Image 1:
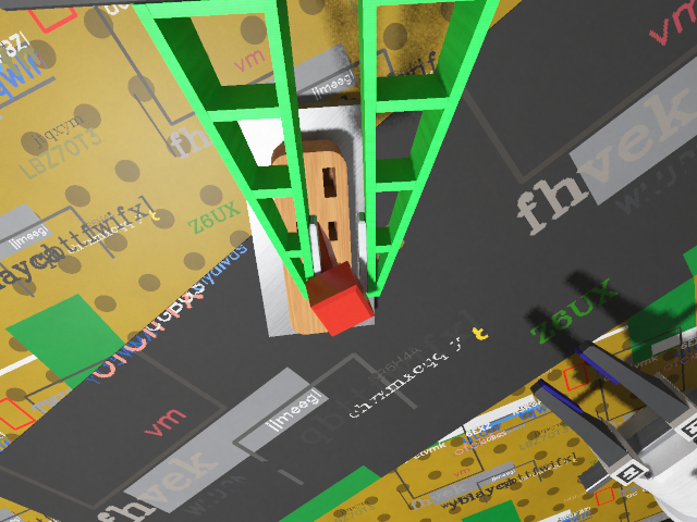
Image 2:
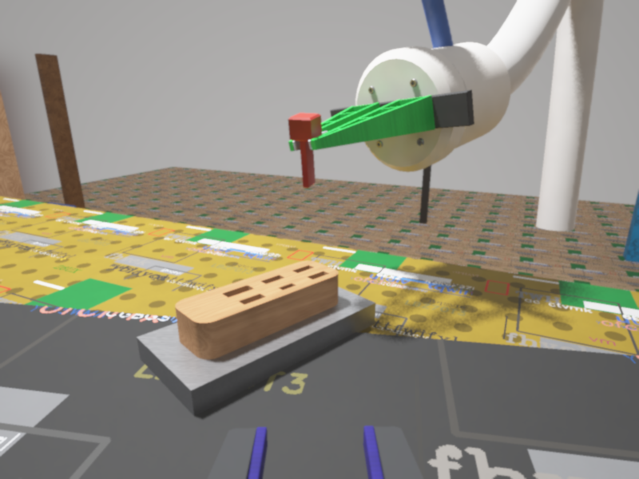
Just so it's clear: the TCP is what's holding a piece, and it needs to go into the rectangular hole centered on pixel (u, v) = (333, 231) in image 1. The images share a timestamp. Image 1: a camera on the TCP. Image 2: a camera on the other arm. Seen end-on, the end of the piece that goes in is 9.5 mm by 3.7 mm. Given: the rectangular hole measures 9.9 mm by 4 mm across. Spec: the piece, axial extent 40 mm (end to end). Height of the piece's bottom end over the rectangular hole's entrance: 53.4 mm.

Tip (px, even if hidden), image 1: [319, 233]
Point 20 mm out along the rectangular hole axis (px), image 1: [337, 251]
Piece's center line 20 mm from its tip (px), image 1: [330, 269]
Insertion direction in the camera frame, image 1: [-0.13, -0.48, 0.87]
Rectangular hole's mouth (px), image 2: [287, 286]
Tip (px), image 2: [309, 185]
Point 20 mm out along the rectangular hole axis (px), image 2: [286, 253]
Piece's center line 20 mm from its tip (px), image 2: [307, 151]
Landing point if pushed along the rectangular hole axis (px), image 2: [310, 270]
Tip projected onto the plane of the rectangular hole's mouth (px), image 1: [310, 181]
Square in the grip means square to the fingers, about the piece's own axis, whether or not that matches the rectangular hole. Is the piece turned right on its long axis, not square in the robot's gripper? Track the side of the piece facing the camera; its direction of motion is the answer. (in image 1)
No
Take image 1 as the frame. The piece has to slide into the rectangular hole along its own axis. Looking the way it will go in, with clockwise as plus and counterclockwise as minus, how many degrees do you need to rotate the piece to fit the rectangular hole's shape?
+23°
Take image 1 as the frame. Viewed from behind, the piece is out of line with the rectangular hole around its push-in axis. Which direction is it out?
Counterclockwise
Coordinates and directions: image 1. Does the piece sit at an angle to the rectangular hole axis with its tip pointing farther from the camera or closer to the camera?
Closer
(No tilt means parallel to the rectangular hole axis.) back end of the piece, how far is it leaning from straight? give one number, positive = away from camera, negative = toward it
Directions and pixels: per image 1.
+9°
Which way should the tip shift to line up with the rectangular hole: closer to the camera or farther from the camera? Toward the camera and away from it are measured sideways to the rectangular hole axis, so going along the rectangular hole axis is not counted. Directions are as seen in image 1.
Farther
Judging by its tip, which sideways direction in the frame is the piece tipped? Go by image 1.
Left
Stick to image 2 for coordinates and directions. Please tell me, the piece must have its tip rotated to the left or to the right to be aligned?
To the left.
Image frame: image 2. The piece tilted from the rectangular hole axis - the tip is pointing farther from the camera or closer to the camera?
Farther
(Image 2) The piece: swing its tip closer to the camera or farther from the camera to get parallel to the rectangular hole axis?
Closer
